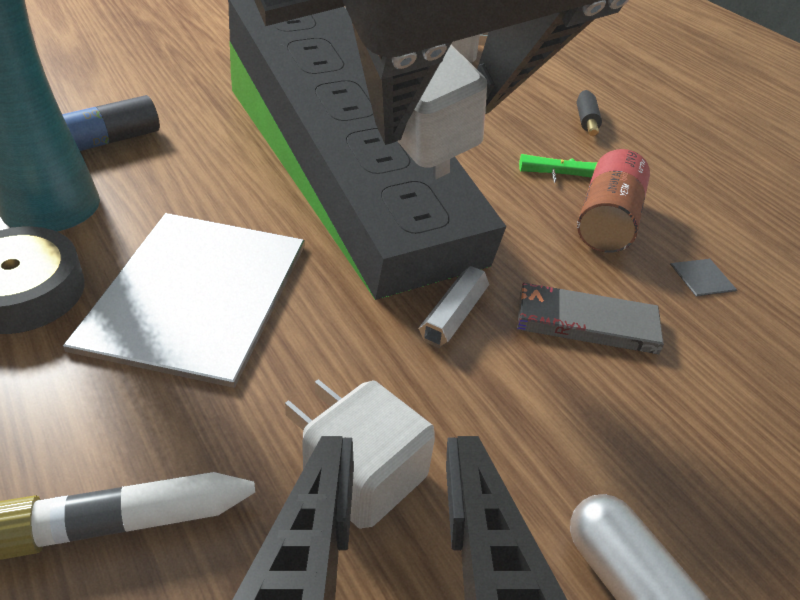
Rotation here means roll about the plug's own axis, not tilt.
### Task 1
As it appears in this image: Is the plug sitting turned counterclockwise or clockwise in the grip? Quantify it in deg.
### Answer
counterclockwise, 5.6°
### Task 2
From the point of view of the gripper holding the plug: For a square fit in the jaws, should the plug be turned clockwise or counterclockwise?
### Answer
clockwise
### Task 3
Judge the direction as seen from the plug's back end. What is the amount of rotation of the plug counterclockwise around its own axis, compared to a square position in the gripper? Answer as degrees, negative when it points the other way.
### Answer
5.6
